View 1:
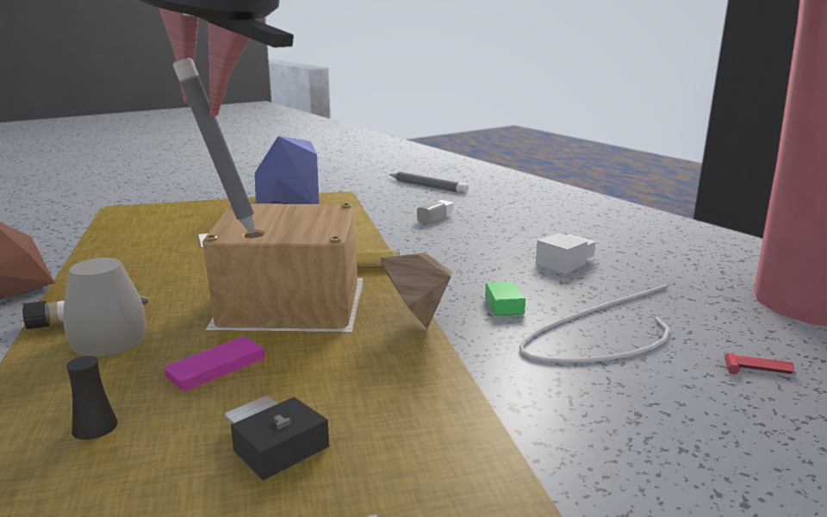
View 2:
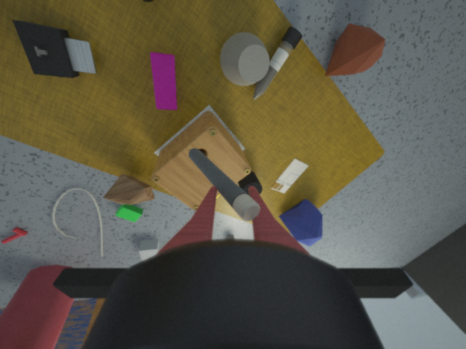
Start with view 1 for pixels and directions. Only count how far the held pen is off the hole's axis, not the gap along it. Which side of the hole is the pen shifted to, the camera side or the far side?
The camera side, 11.9 mm.

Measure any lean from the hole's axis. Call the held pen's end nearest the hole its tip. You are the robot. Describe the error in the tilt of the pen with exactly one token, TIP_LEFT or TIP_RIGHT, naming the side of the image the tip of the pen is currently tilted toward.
TIP_RIGHT

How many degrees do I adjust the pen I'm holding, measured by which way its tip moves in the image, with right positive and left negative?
-15°

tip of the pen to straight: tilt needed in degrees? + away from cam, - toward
+11°

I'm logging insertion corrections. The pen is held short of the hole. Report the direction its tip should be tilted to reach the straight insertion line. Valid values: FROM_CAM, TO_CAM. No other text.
FROM_CAM

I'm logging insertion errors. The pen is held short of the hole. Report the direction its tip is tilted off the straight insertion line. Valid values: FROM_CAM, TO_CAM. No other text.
TO_CAM
